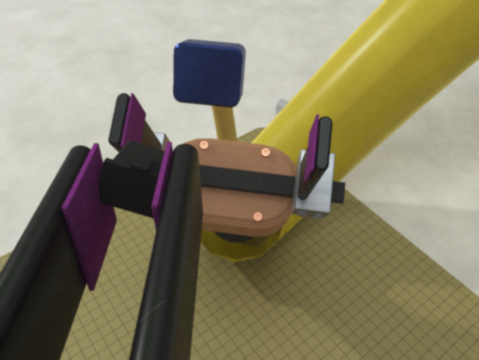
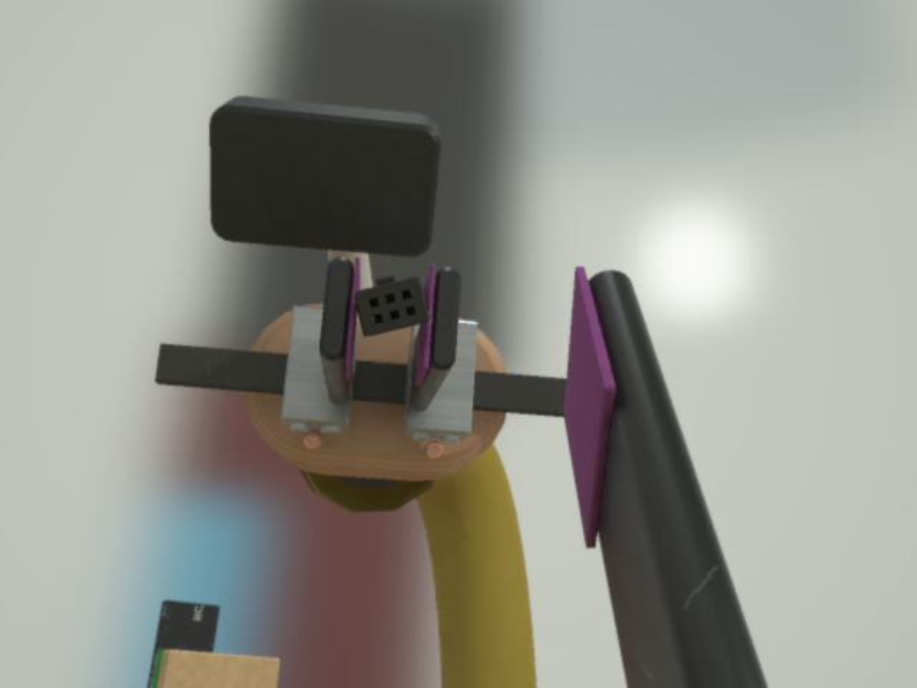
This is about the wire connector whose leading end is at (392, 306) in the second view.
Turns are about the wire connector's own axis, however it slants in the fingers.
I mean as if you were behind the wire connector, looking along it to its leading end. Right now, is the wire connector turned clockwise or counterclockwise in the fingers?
Clockwise
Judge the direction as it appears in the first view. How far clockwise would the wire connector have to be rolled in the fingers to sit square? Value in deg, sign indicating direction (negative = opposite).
-19
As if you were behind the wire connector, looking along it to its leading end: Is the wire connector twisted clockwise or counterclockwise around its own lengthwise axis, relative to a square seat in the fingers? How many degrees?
19 degrees clockwise
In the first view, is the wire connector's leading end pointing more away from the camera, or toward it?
Away
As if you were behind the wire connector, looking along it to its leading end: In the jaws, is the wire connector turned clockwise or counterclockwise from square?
Clockwise
